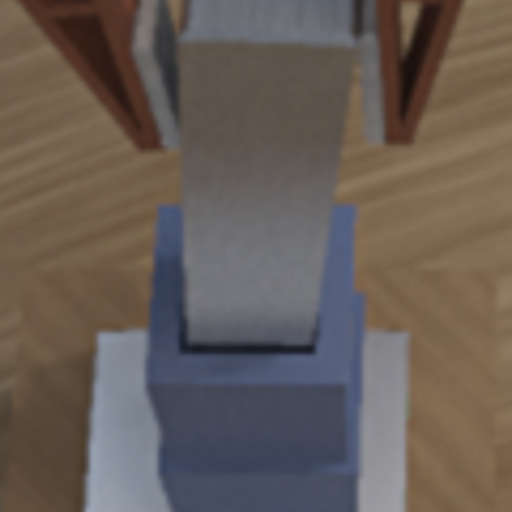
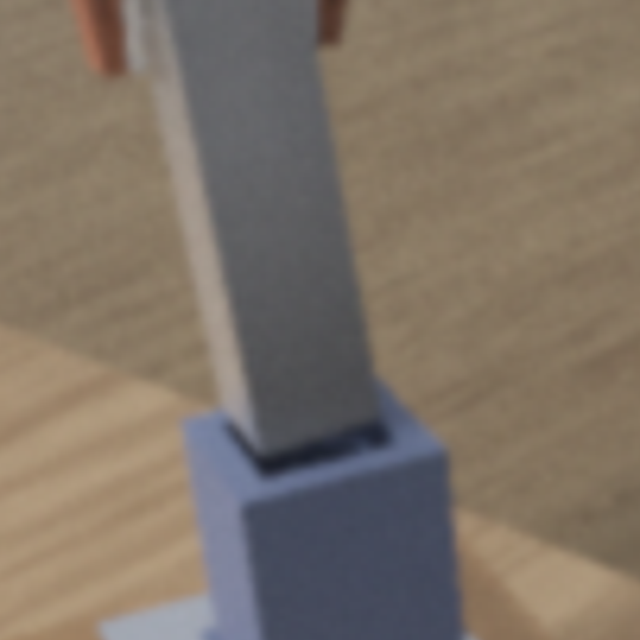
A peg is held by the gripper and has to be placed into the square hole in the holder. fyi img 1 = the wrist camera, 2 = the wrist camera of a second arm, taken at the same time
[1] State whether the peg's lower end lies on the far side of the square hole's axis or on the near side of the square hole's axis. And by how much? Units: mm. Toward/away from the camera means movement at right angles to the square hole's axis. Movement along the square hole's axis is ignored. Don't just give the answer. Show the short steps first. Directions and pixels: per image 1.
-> Image 1: tip at [252, 291], square hole at [250, 291]
Image 2: tip at [302, 416], square hole at [309, 433]
Let g be the gap along the axis, d the offset away from image 1's camera, and s the offset to the right in image 1
s ≈ 0.3 mm
In image 1 it looks 0.0 mm out along the axis: 0.42 g + 0.91 d = 0.0
In image 2 it looks 2.4 mm out along the axis: 0.9 g - 0.4 d - 0.18 s = 2.4
Solving: g = 2.3 mm, d = -1.0 mm
So: near side, 1.0 mm
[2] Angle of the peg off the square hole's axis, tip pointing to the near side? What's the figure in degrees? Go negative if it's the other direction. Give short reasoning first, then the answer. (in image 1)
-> Tip at [252, 291]
50 mm back along its center line: [264, 106]
If it were straight, that would be at [231, 112]
The difference has a component of 1.4 px to the far side
At about 7.33 px/mm, that's 1.4 / 7.33 = 0.2 mm
Its top leans asin(0.2 / 50) = 0° that way
So: 0
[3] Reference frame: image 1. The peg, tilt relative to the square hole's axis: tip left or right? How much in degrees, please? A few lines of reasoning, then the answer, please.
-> Tip at [252, 291]
50 mm back along its center line: [264, 106]
If it were straight, that would be at [231, 112]
The difference has a component of 32.7 px right
At about 9.03 px/mm, that's 32.7 / 9.03 = 3.6 mm
Its top leans asin(3.6 / 50) = 4° that way, so its tip points left
So: left, 4 degrees
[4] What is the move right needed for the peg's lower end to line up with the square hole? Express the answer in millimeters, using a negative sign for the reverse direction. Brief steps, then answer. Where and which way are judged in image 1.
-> Tip at [252, 291], square hole at [250, 291]
Gap along the axis ≈ 2.3 mm
Pushed straight in, it lands at [253, 297]
Its miss has a component of 2.0 px right
Scale that way ≈ 7.08 px/mm
Offset = 2.0 / 7.08 = 0.3 mm
So: -0.3
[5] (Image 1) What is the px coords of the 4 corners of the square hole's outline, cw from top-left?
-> [187, 232], [322, 232], [316, 353], [178, 353]
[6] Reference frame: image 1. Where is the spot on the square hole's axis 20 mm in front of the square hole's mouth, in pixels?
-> [243, 230]
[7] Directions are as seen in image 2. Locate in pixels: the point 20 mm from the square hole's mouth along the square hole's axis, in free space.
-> [292, 297]
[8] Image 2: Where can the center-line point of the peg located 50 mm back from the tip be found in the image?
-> [232, 65]
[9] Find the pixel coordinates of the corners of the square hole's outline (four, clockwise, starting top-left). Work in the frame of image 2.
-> [221, 424], [352, 390], [402, 444], [263, 480]
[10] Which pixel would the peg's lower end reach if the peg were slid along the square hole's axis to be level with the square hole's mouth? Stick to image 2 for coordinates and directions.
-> [304, 431]
